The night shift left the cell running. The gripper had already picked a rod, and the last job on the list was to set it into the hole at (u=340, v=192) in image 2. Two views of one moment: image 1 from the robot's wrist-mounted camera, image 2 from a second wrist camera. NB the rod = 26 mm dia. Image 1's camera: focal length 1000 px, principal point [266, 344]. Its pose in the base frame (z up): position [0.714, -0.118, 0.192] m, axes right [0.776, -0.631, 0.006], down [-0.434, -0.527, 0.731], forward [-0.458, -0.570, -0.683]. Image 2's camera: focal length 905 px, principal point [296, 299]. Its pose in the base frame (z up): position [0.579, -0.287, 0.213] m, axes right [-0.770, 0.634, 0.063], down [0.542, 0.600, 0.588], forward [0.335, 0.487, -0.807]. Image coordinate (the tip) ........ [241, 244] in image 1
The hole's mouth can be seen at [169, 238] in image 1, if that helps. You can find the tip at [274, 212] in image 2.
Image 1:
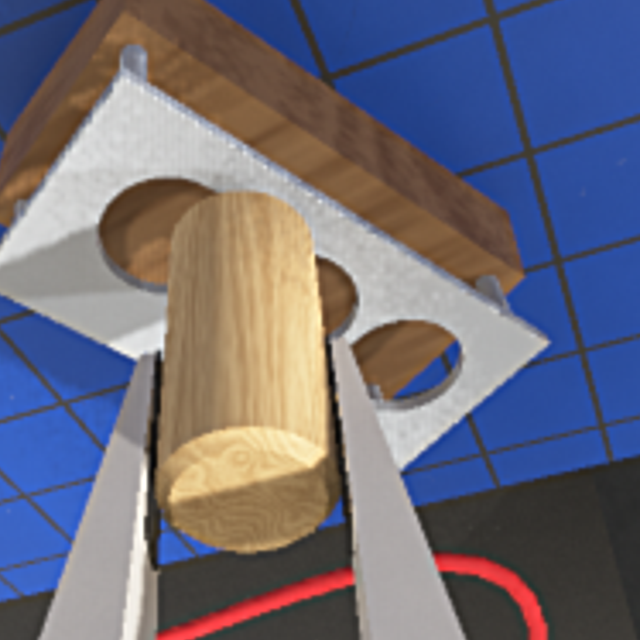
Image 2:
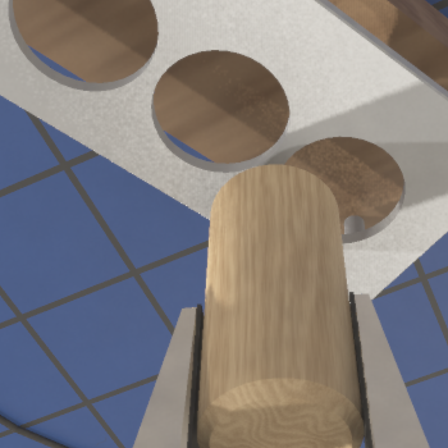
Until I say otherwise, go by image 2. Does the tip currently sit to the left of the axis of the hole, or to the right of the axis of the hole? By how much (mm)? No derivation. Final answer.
13.4 mm left
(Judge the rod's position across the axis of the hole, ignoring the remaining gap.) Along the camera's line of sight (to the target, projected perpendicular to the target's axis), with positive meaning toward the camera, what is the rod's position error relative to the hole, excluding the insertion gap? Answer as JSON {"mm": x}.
{"mm": -1.5}
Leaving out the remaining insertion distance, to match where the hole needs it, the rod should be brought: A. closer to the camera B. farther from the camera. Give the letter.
A
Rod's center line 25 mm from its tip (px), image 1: [244, 334]
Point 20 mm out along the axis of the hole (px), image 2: [342, 253]
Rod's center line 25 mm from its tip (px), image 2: [276, 293]
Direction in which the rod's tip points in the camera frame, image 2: [-0.03, -0.66, 0.75]
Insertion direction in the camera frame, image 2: [0.01, -0.66, 0.75]
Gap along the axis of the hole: 5.1 mm
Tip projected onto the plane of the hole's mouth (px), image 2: [275, 198]
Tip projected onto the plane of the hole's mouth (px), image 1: [240, 228]
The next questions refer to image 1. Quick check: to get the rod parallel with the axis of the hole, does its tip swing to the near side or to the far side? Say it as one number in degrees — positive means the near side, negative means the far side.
-0.1
